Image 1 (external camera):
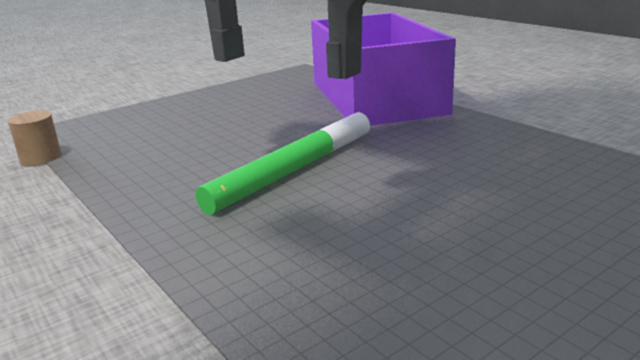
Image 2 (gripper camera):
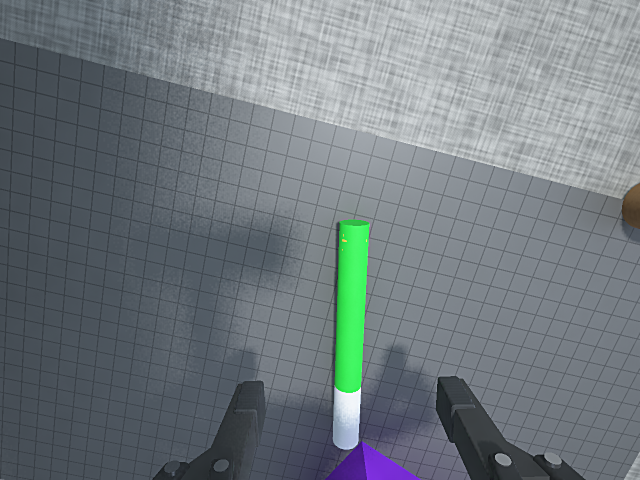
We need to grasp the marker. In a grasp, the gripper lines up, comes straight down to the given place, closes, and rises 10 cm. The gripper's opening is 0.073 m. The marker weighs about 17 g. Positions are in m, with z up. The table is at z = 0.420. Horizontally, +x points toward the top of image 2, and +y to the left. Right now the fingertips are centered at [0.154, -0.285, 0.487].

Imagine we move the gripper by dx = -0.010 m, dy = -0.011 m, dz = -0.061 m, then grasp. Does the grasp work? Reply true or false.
true
